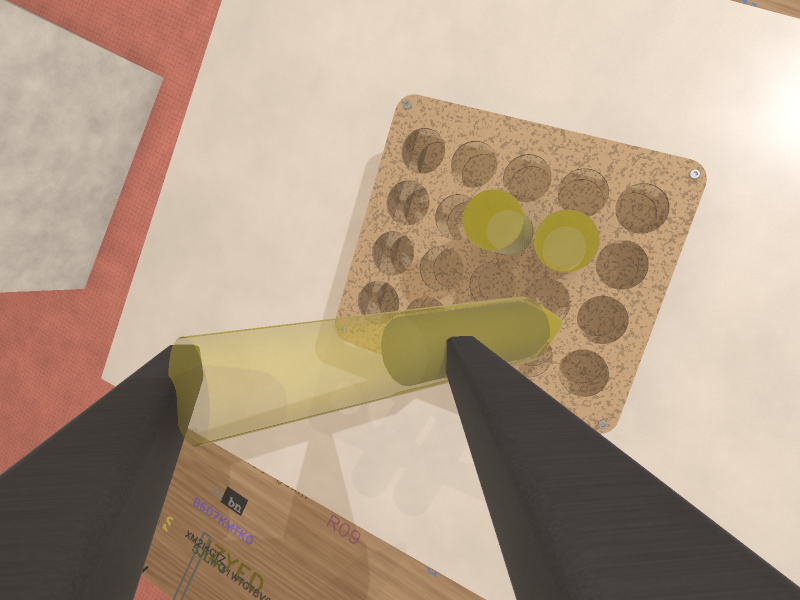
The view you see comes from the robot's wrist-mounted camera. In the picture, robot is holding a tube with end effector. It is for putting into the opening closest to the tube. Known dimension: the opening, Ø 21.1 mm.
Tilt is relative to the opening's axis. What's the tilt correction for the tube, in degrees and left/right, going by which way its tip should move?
33° left
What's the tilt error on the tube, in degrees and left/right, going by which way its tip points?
33° right
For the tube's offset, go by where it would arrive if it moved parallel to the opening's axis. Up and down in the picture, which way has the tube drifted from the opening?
Down
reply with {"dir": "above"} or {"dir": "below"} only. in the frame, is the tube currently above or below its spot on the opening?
{"dir": "below"}
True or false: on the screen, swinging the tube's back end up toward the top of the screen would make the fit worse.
False
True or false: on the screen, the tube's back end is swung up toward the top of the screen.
False
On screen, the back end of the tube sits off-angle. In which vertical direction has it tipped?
Down
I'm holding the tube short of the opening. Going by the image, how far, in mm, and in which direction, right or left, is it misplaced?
4.4 mm, right
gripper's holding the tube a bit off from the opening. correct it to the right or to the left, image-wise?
to the left
